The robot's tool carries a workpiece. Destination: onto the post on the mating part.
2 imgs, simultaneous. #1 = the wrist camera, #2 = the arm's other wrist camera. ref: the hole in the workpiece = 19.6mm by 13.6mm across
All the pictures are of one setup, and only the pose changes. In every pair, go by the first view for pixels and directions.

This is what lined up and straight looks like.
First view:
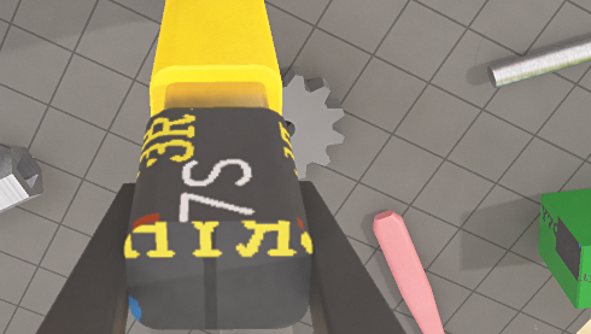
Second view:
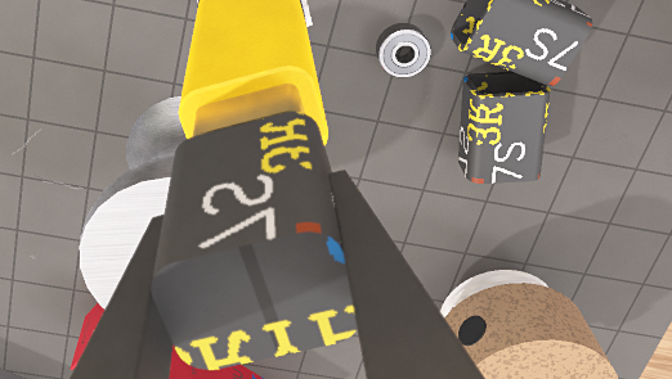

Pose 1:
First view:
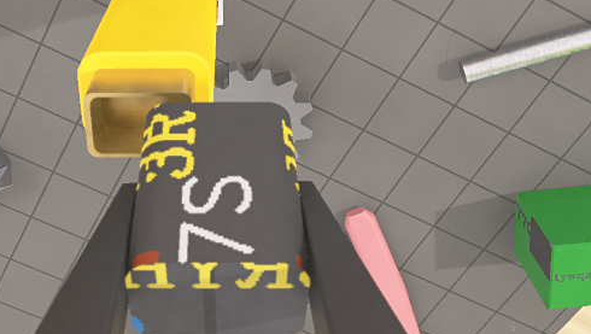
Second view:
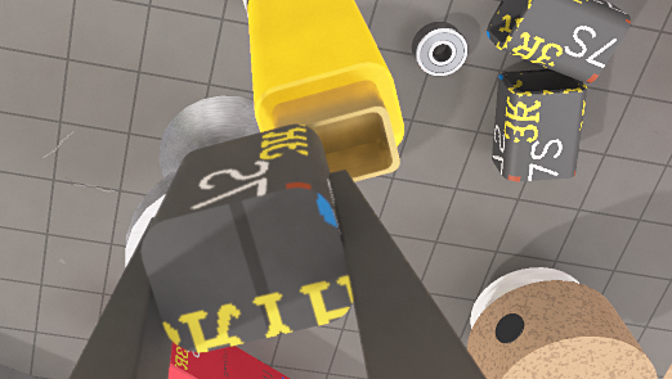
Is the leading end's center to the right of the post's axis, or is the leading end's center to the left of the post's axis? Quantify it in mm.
right, 13.8 mm
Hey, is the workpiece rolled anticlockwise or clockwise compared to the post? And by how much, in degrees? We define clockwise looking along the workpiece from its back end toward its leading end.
0.0°
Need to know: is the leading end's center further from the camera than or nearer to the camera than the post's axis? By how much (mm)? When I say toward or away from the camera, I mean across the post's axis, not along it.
nearer, 1.9 mm
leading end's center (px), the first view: (218, 140)
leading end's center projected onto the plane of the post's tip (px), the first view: (218, 126)

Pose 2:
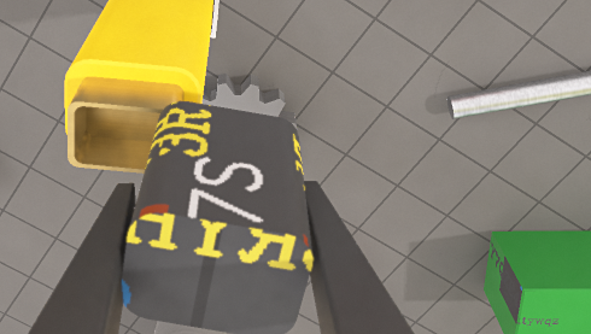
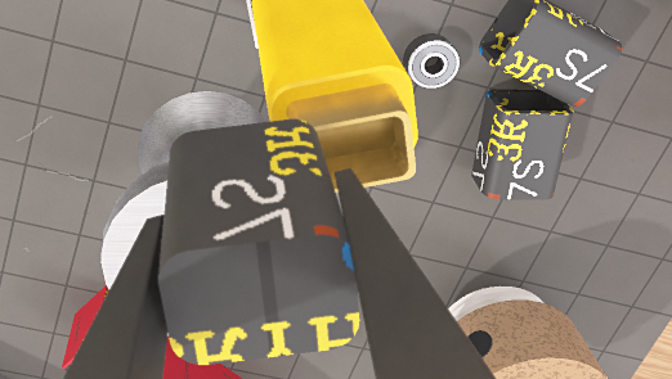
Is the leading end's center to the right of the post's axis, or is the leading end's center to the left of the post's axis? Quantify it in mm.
right, 17.4 mm
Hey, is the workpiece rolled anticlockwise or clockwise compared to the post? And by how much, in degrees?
clockwise, 4.7°
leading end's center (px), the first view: (223, 153)
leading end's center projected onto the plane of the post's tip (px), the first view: (224, 152)
